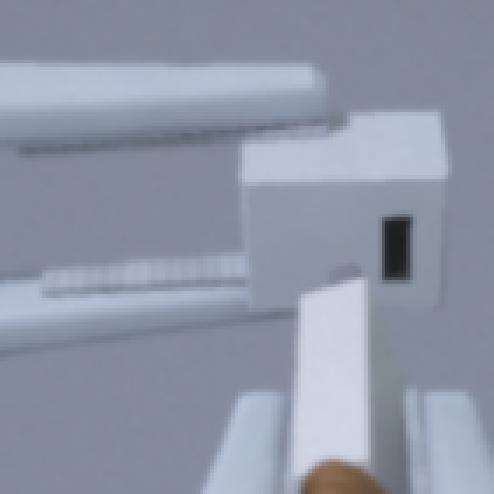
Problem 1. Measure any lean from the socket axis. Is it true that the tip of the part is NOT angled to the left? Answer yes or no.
yes
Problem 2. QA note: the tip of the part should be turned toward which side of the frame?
Left
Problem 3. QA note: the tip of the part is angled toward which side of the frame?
Right
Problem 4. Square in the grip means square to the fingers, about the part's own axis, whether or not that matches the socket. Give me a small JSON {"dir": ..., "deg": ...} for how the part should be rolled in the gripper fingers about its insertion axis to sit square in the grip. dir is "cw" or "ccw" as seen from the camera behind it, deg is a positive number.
{"dir": "cw", "deg": 18}
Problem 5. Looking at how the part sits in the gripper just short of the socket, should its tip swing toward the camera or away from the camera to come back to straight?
Its tip should swing 2° toward the camera.
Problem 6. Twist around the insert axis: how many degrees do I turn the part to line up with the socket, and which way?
18°, clockwise
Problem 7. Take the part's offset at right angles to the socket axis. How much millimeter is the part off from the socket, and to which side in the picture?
5.5 mm to the left
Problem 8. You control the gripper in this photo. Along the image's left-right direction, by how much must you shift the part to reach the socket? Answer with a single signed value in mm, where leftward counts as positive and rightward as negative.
-5.5 mm
